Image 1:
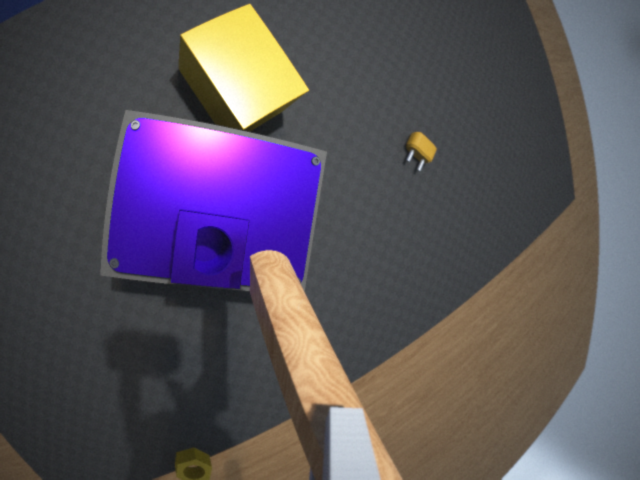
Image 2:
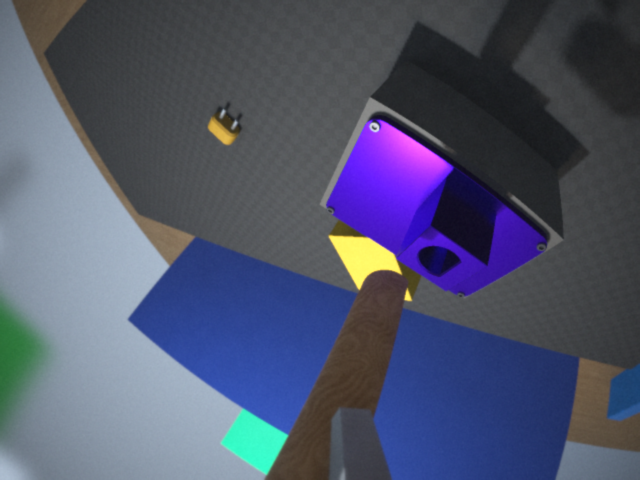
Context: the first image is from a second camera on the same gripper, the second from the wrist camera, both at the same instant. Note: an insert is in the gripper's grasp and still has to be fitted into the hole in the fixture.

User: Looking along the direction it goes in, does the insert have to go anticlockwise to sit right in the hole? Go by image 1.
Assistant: No

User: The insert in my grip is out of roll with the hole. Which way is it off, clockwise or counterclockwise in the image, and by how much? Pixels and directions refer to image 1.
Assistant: Counterclockwise, by 13°.

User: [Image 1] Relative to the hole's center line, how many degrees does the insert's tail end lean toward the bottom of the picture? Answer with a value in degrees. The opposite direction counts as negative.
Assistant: 26

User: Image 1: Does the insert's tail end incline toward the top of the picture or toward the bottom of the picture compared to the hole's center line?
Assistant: down

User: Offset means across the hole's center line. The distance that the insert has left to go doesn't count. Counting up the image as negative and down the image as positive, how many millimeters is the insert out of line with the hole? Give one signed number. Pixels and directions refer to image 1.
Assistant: +5.4 mm

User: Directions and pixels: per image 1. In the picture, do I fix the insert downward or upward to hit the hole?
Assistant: Fix it upward in the picture.
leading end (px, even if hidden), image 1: [264, 271]
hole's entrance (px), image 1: [209, 251]
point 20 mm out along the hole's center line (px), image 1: [214, 257]
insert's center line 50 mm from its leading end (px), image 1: [301, 368]
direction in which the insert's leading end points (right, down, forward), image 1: [-0.35, -0.53, 0.77]
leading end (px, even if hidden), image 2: [387, 290]
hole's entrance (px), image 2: [439, 262]
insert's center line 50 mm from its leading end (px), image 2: [358, 373]
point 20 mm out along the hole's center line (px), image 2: [428, 293]
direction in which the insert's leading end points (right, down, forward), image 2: [0.35, -0.41, 0.84]
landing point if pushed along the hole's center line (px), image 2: [409, 239]
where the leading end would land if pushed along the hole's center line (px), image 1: [248, 259]

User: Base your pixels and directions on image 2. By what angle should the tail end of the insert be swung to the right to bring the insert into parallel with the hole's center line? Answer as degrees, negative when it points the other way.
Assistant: -6

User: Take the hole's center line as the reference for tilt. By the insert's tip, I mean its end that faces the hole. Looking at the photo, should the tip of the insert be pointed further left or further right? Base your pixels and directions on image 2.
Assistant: It should be pointed further right.

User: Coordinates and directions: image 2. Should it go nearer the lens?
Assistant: No

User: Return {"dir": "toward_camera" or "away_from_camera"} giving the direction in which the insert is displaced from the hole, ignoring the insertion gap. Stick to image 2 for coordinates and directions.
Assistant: {"dir": "toward_camera"}
